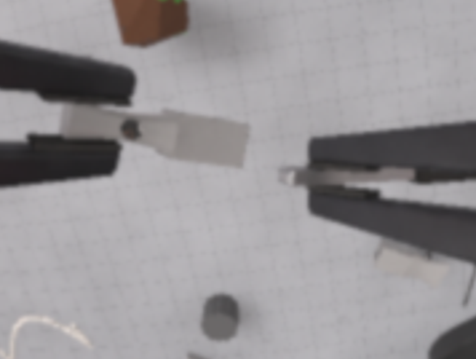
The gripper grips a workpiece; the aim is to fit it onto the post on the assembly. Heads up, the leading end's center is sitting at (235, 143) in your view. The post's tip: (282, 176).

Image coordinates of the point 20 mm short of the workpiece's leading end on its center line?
(157, 131)
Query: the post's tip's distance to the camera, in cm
15.5 cm
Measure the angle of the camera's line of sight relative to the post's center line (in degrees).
59
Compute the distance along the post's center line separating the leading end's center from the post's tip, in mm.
15
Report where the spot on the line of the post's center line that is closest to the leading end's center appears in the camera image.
(232, 178)
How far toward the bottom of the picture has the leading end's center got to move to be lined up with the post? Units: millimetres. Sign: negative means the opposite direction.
9
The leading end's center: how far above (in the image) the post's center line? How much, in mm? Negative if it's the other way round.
9
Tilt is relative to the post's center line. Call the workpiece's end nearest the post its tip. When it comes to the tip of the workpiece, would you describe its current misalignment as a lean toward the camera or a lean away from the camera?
Toward
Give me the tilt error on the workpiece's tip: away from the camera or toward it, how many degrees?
Toward the camera, 3°
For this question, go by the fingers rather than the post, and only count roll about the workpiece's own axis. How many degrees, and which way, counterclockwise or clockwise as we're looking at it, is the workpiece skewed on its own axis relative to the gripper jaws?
14 degrees counterclockwise
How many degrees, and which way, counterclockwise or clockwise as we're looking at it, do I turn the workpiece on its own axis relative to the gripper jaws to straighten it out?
14 degrees clockwise
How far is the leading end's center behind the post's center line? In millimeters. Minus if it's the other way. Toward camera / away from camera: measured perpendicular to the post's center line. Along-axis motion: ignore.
-2
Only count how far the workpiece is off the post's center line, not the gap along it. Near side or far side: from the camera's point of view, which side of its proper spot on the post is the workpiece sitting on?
Near side
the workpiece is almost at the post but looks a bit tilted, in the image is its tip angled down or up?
its tip is angled down.
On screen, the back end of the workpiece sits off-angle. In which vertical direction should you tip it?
Down
